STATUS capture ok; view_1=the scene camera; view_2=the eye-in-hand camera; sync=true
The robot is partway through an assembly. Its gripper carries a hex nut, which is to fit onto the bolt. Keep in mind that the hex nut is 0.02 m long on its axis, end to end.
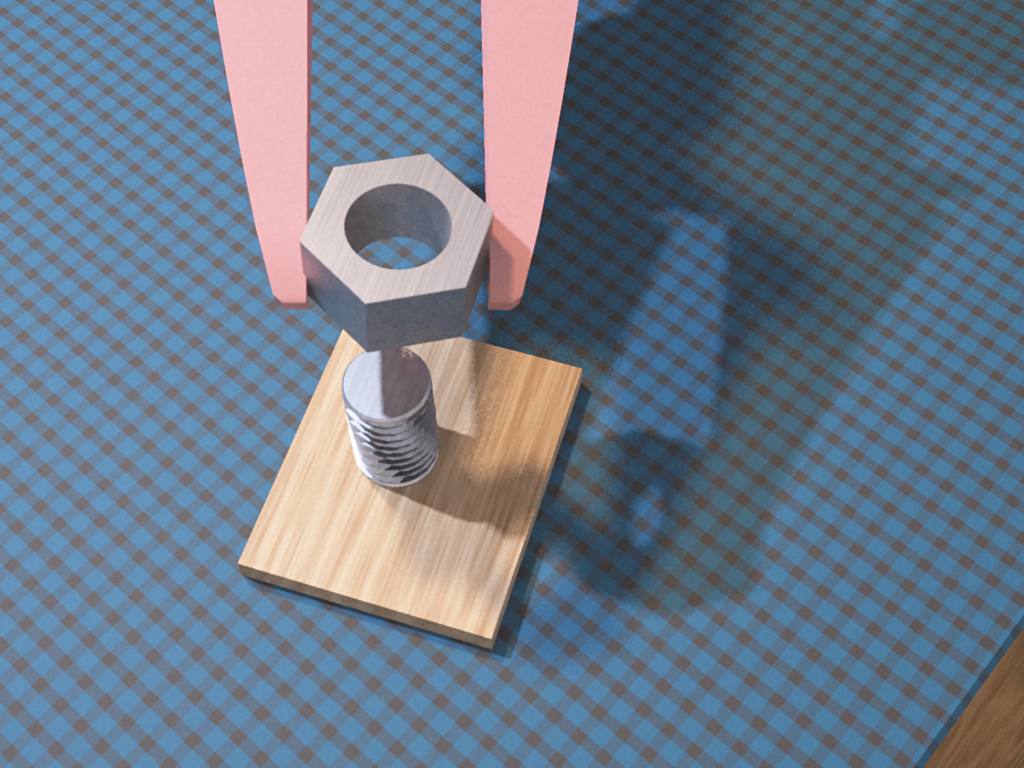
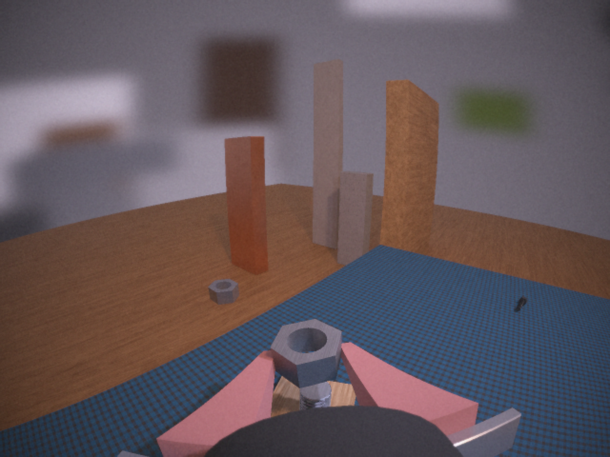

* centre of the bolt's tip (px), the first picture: (386, 381)
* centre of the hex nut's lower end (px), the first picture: (398, 278)
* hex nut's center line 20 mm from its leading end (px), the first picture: (398, 226)
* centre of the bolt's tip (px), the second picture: (315, 388)
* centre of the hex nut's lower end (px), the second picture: (309, 363)
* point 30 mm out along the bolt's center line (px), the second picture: (316, 360)
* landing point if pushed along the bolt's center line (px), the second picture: (308, 396)
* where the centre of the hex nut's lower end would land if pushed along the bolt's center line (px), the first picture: (408, 356)
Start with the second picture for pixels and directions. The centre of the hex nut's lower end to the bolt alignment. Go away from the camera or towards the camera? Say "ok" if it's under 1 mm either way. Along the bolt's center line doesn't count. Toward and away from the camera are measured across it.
away
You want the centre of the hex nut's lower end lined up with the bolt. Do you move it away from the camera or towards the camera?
away
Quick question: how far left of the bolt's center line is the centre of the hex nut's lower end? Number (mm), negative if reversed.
5
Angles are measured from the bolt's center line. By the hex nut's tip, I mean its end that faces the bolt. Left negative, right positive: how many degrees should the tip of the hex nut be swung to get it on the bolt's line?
-4°
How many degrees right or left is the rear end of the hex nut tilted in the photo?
4° left.
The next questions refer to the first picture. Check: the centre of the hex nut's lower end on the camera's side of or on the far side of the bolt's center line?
far side
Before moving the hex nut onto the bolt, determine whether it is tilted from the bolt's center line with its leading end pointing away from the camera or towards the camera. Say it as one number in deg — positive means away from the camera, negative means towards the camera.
1
